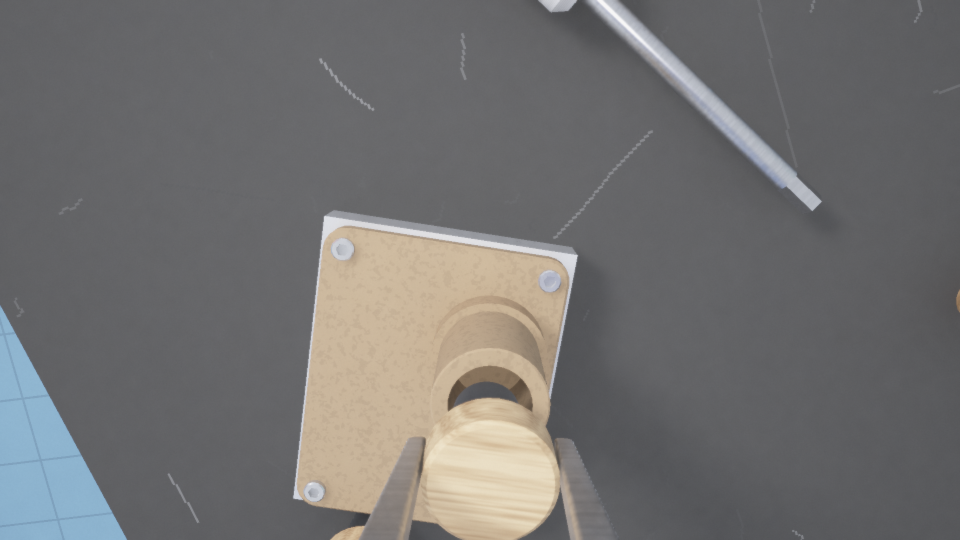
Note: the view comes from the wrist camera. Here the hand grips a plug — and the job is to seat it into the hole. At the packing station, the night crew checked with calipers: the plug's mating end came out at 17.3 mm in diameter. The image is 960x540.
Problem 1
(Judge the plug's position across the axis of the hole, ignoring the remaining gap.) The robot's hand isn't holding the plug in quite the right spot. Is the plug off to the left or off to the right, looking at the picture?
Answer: It's off to the left.
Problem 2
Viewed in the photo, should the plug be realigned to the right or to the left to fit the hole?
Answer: Right
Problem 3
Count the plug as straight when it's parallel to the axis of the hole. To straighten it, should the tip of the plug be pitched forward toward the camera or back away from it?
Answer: The tip should be pitched back away from the camera.
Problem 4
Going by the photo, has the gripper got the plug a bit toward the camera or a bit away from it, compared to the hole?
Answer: A bit away from the camera, 1.2 mm.
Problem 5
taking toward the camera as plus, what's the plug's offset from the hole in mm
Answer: -1.2 mm
